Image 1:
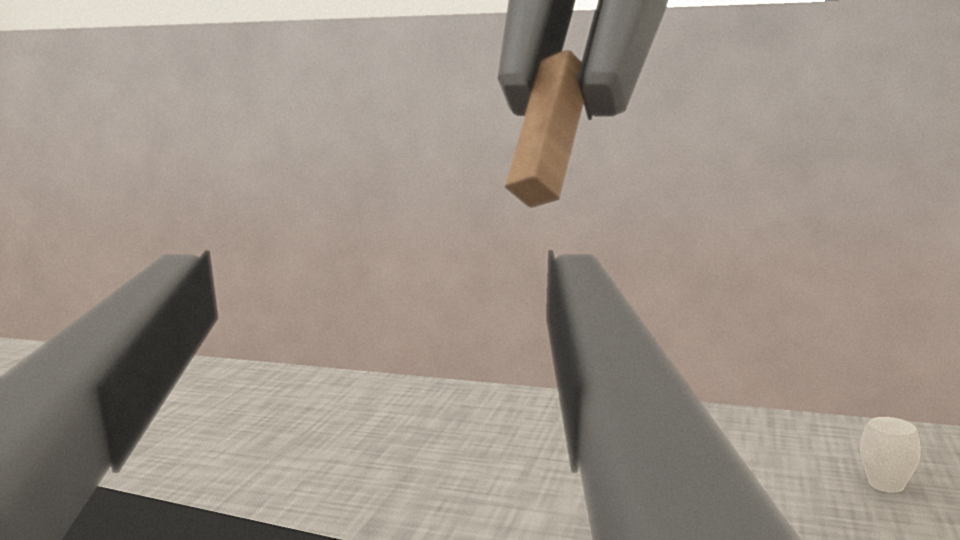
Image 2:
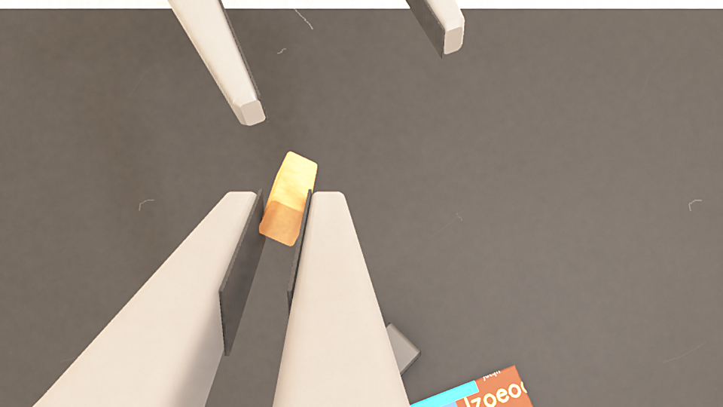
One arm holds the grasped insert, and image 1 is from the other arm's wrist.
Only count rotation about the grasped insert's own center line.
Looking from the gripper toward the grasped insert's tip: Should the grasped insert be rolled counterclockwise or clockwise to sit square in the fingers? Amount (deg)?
27 deg counterclockwise
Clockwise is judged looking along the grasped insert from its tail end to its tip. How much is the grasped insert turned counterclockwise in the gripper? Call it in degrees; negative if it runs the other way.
-27
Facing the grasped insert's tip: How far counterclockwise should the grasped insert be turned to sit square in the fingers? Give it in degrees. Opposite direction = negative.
-27
